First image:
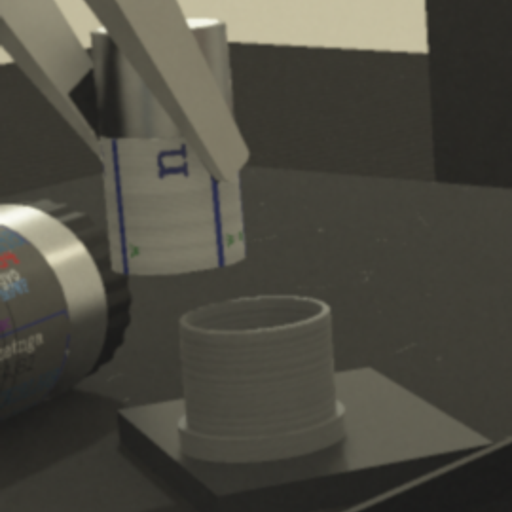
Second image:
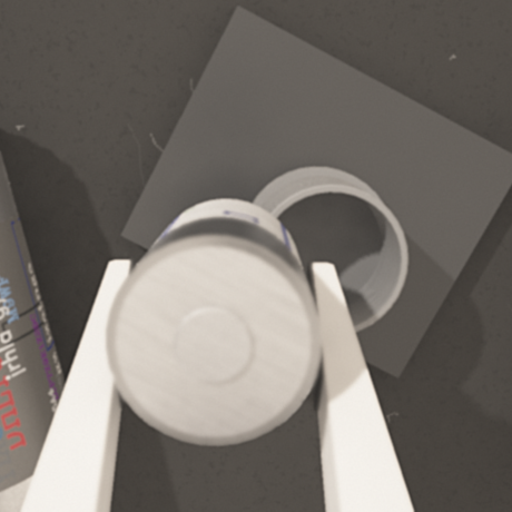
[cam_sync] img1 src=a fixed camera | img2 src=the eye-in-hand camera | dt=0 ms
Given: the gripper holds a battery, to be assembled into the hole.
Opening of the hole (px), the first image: (254, 313)
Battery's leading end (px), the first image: (179, 263)
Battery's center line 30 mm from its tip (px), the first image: (169, 147)
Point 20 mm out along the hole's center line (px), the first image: (249, 236)
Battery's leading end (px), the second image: (226, 271)
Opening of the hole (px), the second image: (330, 262)
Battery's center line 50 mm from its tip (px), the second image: (216, 326)
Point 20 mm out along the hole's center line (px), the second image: (342, 279)
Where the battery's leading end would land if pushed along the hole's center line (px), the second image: (226, 263)
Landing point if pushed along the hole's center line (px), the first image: (182, 303)
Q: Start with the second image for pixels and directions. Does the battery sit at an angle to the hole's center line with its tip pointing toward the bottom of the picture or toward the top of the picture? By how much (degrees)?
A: Down, 1°
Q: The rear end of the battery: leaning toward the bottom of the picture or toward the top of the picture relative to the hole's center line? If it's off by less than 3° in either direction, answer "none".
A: none
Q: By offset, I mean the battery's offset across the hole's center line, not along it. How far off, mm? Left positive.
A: 24.9 mm
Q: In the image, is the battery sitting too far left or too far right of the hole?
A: Left
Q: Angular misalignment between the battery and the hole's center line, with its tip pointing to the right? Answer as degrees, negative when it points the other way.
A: +2
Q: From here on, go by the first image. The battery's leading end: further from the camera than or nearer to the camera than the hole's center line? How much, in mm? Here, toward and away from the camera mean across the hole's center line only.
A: Further, 17.9 mm
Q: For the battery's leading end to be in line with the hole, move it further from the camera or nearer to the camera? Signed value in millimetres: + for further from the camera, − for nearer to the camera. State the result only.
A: -17.9
